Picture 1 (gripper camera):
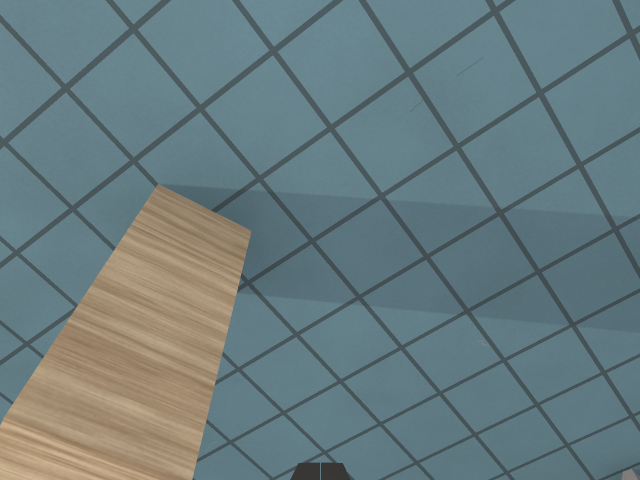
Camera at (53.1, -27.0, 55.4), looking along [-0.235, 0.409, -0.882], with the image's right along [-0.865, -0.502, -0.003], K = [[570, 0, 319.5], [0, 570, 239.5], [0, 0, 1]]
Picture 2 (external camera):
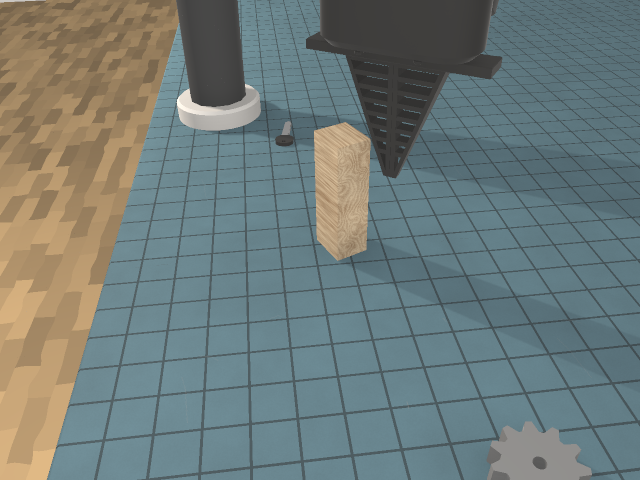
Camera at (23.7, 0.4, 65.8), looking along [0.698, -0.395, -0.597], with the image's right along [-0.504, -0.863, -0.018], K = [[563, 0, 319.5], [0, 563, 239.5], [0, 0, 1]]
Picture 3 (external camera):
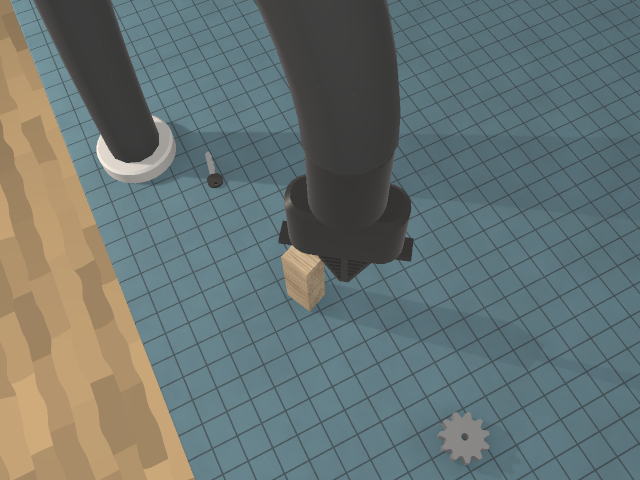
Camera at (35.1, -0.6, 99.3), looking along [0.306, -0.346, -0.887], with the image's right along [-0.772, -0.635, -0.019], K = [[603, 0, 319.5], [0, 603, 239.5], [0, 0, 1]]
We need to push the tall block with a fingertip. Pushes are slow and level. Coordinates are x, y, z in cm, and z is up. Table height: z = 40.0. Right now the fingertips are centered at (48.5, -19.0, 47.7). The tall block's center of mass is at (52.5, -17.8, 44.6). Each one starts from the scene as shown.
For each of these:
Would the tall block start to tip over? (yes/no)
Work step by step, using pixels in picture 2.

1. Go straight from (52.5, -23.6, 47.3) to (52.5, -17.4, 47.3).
Center of mass: (341, 193)
Path: (409, 138) to (336, 160)
The push is 7.3 cm up, and the edge of the base is 1.3 cm past the center of mass.
Tipping takes table friction over about 0.2, and most tables have more.
Answer: yes

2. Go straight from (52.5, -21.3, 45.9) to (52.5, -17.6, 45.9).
Center of mass: (341, 193)
Path: (382, 164) to (338, 177)
The push is 5.9 cm up, and the edge of the base is 1.3 cm past the center of mass.
Tipping takes table friction over about 0.2, and most tables have more.
Answer: yes
